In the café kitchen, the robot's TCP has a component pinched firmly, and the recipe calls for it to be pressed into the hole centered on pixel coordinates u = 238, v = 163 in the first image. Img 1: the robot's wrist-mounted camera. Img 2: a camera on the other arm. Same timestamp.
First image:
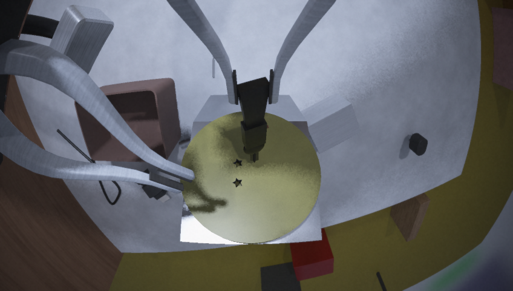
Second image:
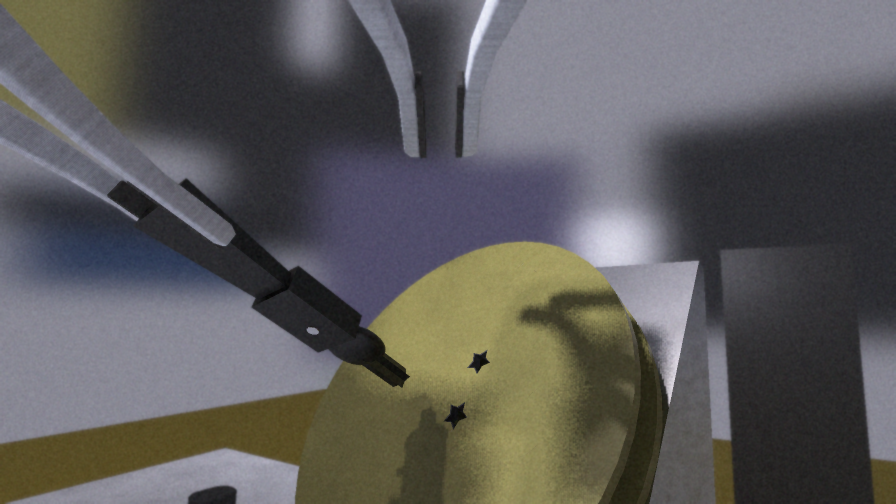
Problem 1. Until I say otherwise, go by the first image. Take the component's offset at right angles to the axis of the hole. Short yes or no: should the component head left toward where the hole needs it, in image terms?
Yes
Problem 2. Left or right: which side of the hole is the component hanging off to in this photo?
right
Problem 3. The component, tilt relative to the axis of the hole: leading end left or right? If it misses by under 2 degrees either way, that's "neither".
neither
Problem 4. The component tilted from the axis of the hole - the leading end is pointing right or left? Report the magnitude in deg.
1 degree right
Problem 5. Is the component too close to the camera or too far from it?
Too close
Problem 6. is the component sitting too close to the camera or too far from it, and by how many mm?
too close to the camera, 3.3 mm
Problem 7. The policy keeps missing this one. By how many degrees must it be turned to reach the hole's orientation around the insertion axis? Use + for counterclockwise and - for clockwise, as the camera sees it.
-21°
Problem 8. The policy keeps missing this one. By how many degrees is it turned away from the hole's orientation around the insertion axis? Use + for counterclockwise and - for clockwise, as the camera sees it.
21°
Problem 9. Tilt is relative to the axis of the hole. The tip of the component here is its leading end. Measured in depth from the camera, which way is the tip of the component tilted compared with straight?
Toward the camera
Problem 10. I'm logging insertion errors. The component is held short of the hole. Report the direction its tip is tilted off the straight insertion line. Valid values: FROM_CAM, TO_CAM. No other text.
TO_CAM
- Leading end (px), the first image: (254, 159)
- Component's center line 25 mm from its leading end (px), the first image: (254, 143)
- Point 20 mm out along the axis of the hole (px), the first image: (236, 152)
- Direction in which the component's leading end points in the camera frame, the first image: [0.00, 0.50, 0.86]
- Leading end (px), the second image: (401, 379)
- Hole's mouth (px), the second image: (455, 414)
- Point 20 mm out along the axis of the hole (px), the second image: (413, 381)
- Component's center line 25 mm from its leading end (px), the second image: (344, 337)
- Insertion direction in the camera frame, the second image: [0.59, 0.63, 0.50]
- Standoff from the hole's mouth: 13.4 mm
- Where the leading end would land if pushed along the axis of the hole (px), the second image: (428, 400)
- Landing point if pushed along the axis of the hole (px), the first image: (254, 165)
